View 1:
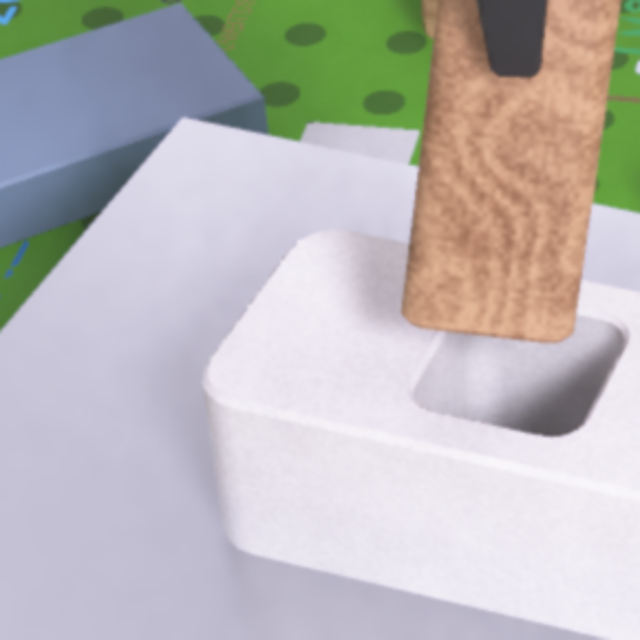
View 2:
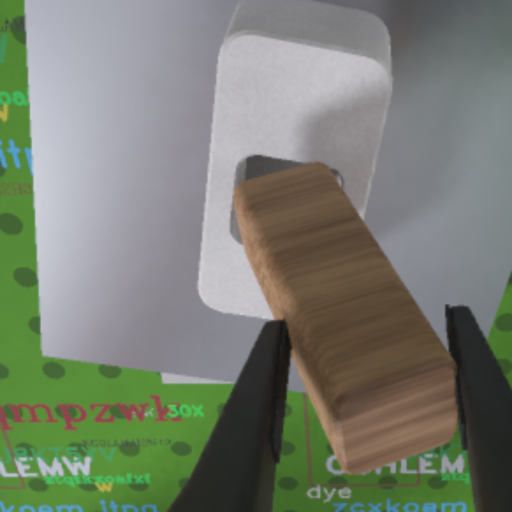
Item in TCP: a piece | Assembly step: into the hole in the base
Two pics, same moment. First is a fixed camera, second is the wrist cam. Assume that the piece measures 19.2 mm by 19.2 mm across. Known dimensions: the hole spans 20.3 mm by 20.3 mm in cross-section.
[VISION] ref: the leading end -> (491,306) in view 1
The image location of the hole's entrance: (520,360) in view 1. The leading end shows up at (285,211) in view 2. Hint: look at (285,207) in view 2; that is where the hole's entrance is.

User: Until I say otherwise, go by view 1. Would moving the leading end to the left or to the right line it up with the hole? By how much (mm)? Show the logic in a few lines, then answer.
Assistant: Leading end at (491,306), hole at (520,360)
Gap along the axis ≈ 7.3 mm
Pushed straight in, it lands at (493,353)
Its miss has a component of 26.6 px to the left
Scale that way ≈ 8.79 px/mm
Offset = 26.6 / 8.79 = 3.0 mm
Answer: 3.0 mm right
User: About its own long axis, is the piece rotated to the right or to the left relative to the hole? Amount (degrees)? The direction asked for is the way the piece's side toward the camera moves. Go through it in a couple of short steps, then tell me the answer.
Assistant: Across its leading end, its midline runs from (413,297) to (569,315)
Matched to the hole, that would run from (419,289) to (564,323)
So it's rolled about 16° to the right
Answer: 16° right
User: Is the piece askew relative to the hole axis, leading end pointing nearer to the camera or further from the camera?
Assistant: nearer
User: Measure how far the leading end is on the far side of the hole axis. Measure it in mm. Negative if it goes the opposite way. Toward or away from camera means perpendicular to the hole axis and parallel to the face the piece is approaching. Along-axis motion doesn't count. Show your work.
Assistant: View 1: leading end at (491,306), hole at (520,360)
View 2: leading end at (285,211), hole at (285,207)
Let g be the gap along the axis, d the offset away from view 1's camera, and s the offset to the right in view 1
s ≈ -3.0 mm
In view 1 it looks 6.3 mm out along the axis: 0.73 g + 0.68 d + 0.01 s = 6.3
In view 2 it looks 0.1 mm across the axis (right is positive): 0.92 d + 0.38 s = 0.1
Solving: g = 7.4 mm, d = 1.3 mm
Answer: 1.3
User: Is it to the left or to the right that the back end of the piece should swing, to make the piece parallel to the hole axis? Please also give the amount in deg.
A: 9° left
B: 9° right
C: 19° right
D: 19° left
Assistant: A
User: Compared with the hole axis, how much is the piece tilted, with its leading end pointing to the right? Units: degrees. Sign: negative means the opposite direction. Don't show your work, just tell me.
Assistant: -9
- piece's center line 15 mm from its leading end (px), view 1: (507,183)
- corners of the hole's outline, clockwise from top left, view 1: (471,287), (633,322), (573,439), (402,400)
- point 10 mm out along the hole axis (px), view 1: (518,295)
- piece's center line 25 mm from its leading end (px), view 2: (327,289)
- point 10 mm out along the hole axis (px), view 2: (282,232)
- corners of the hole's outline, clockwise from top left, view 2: (240,153), (344,171), (327,257), (230,241)
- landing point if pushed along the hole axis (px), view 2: (288,193)
